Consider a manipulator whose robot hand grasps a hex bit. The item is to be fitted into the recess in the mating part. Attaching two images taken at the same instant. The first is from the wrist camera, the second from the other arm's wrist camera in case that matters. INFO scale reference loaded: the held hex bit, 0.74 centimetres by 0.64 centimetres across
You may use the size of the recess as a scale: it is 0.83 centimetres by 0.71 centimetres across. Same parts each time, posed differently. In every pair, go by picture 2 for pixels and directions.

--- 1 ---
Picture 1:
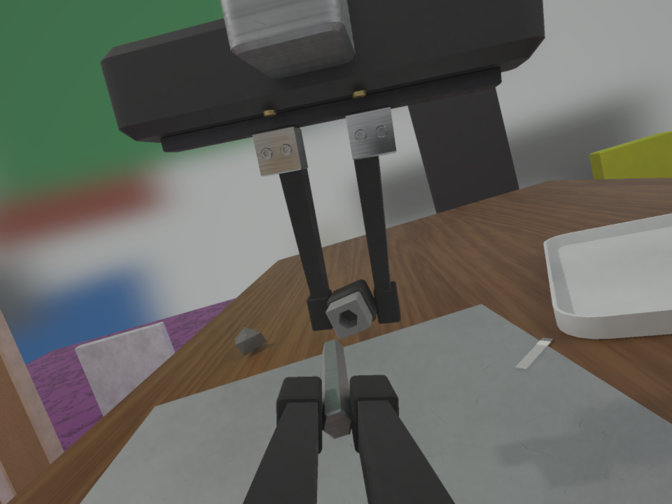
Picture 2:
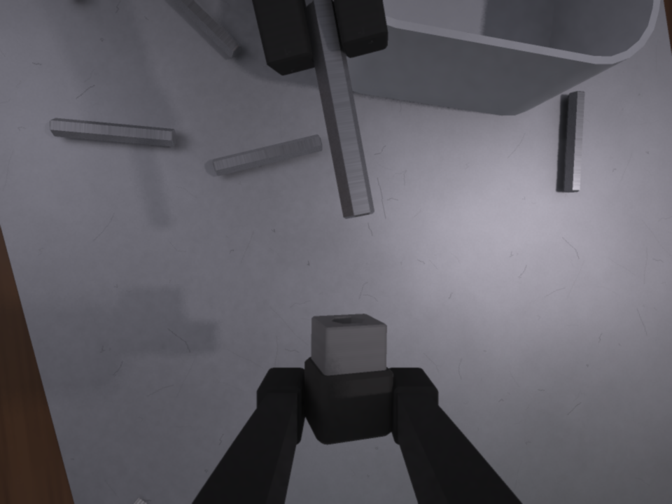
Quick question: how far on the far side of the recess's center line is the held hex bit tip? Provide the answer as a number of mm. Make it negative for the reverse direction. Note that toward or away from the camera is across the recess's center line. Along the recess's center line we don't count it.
1.5
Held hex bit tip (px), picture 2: (359, 216)

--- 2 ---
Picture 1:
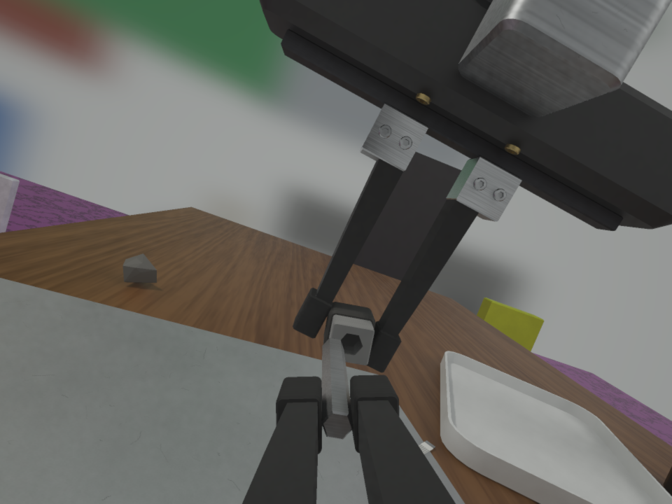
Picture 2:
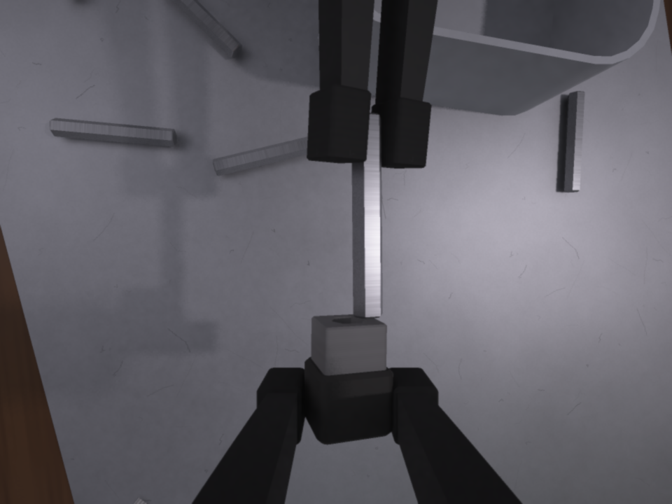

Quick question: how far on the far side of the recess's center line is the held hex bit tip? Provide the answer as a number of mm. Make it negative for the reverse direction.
3.8
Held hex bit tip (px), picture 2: (368, 316)

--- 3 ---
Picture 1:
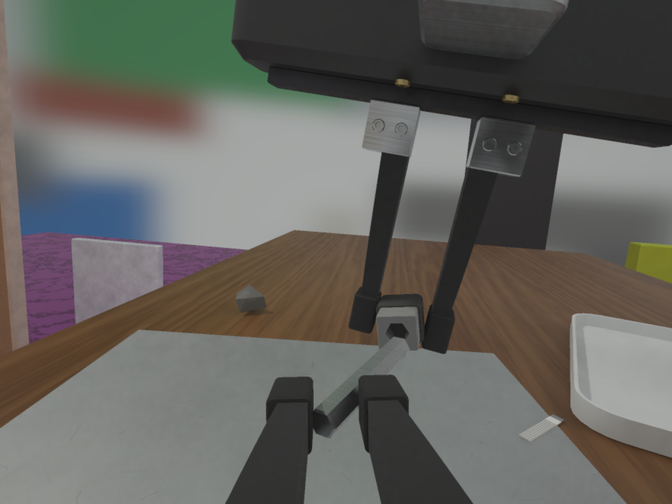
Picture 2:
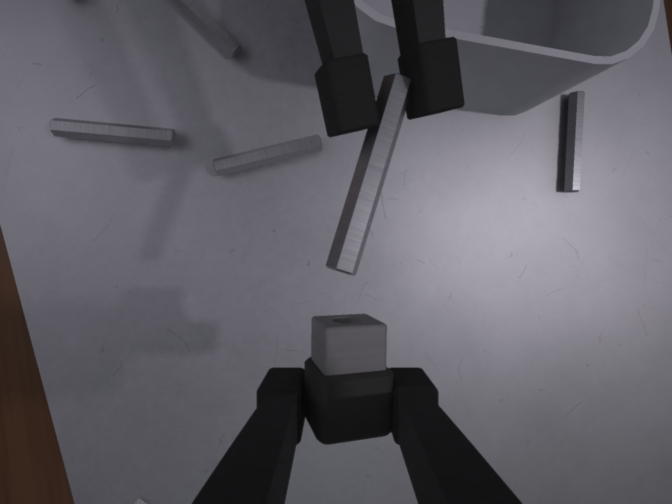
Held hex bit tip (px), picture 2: (340, 271)

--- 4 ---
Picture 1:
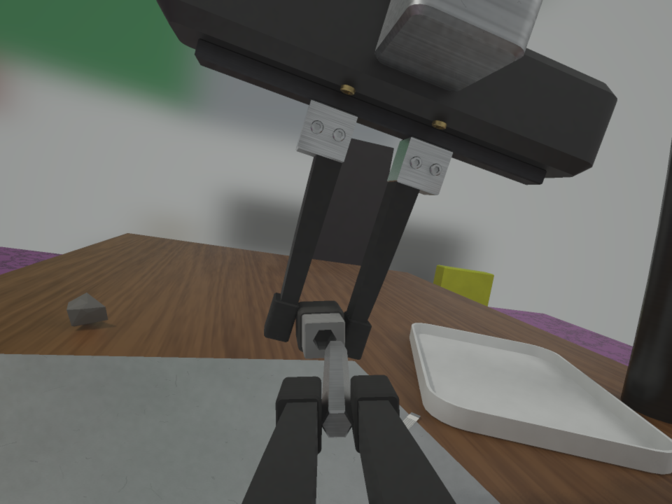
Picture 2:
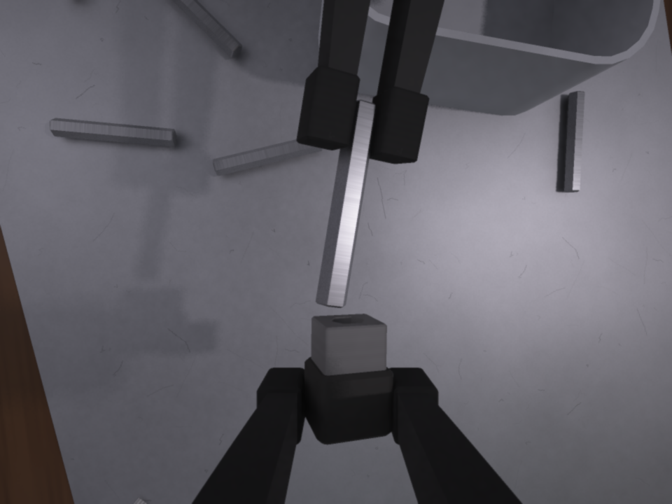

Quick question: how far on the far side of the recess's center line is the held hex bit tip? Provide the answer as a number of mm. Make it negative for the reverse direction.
1.3
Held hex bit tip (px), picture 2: (330, 305)
